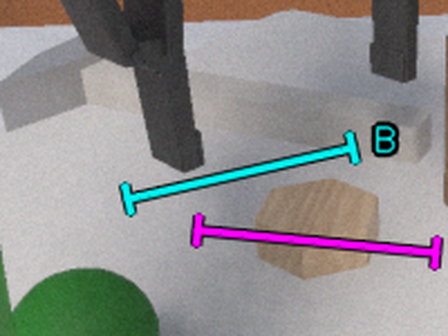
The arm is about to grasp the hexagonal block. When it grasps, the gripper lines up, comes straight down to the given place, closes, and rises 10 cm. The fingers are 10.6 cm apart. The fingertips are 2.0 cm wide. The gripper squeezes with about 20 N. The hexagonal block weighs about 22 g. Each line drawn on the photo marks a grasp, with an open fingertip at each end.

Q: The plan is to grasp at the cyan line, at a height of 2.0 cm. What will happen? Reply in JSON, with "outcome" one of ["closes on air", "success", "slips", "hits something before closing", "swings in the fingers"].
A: {"outcome": "closes on air"}
